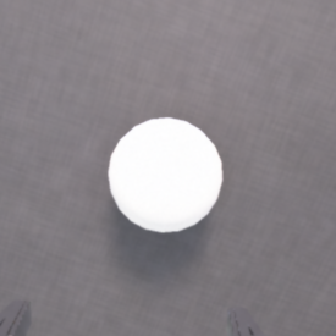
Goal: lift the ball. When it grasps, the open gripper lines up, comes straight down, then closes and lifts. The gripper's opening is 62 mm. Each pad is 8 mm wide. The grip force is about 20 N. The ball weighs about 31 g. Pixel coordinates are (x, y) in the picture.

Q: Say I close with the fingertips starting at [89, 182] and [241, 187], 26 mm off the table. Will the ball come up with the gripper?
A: Yes.
